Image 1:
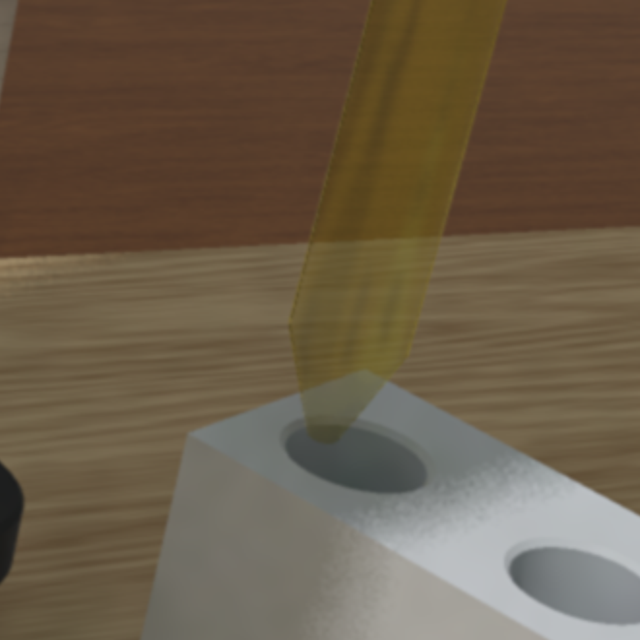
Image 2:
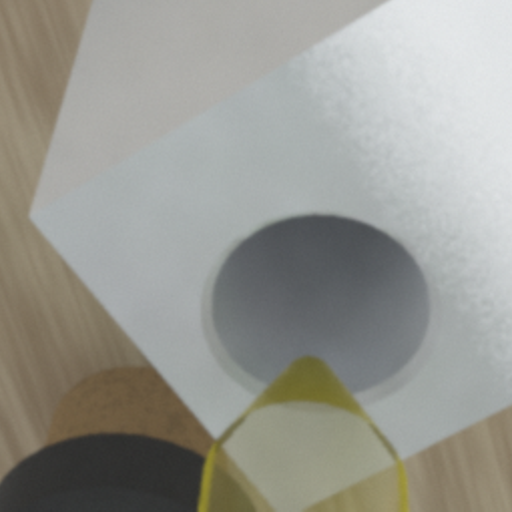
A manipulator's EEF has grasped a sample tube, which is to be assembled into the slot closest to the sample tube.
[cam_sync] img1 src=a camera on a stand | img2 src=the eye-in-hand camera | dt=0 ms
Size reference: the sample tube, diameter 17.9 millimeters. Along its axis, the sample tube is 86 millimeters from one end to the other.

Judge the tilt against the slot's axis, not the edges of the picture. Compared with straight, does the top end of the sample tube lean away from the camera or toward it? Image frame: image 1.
away

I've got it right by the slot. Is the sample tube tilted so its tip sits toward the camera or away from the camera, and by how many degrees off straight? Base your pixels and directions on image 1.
Tip toward the camera, 2.6°

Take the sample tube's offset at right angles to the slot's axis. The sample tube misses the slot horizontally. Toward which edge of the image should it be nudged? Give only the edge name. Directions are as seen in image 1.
right

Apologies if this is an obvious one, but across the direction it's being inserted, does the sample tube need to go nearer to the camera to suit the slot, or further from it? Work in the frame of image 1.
further

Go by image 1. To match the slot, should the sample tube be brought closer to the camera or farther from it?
Farther
